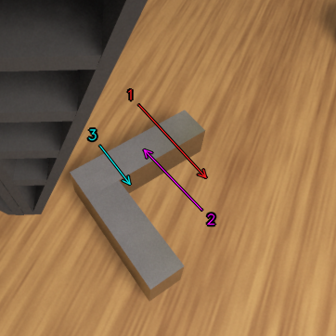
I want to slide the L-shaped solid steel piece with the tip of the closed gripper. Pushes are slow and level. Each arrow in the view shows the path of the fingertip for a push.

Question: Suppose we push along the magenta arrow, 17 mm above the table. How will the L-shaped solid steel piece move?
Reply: It slides, and turns counterclockwise by about 20° (seen from above).
